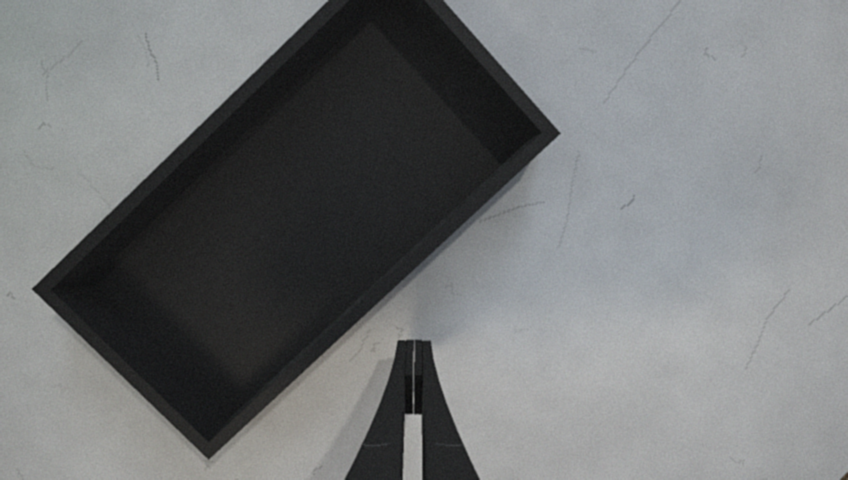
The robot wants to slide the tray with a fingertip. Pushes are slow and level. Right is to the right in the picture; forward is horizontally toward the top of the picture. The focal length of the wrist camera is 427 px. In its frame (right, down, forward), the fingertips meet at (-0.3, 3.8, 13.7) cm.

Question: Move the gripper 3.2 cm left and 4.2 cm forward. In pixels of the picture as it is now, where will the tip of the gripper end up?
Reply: (311, 228)

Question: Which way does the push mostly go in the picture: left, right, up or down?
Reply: up

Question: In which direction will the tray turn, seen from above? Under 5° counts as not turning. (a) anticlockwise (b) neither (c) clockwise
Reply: b
